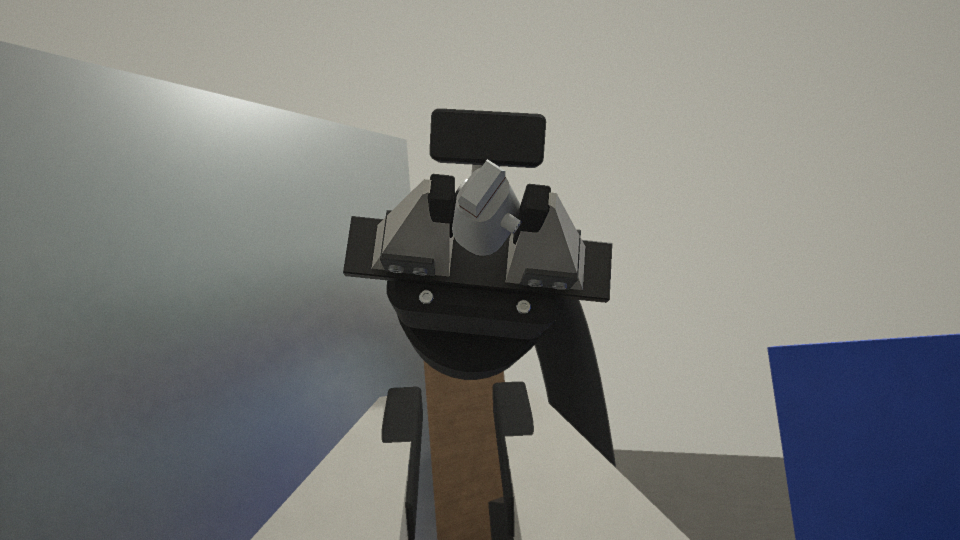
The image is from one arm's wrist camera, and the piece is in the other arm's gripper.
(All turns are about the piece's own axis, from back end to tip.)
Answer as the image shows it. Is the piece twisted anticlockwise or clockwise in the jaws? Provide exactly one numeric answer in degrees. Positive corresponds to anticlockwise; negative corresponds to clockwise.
-29
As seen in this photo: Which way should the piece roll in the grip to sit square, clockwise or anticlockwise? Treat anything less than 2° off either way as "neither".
Anticlockwise
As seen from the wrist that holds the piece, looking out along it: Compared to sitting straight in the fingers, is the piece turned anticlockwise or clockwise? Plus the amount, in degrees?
Anticlockwise, 29°
